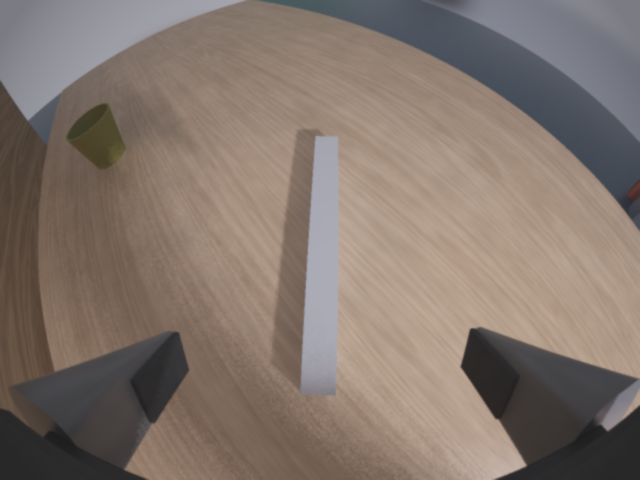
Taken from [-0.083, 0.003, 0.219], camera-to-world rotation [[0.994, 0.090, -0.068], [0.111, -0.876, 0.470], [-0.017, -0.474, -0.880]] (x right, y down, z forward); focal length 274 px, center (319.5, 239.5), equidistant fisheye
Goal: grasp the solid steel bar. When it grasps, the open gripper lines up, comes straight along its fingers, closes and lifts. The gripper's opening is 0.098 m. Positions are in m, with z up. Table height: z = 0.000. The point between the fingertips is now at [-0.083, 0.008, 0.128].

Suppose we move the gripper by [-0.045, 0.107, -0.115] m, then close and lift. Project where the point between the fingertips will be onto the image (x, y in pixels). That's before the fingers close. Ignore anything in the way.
[286, 235]

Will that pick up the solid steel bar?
Yes.

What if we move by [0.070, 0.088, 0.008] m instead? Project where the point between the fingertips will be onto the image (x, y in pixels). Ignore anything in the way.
[486, 164]

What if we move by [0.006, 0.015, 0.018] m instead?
[350, 303]

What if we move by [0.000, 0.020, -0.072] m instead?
[328, 333]

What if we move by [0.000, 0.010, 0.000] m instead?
[328, 329]

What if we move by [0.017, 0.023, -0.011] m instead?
[374, 306]

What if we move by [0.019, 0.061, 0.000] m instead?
[387, 208]

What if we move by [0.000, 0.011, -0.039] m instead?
[327, 341]

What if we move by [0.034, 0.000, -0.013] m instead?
[415, 366]
